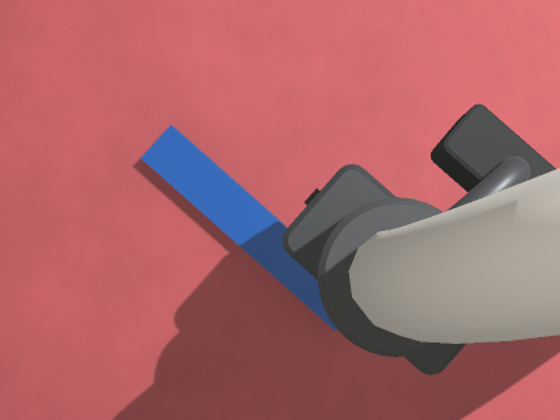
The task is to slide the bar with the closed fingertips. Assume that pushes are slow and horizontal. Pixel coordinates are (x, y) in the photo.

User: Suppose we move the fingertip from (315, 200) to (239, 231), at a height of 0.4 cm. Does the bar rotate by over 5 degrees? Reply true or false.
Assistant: false
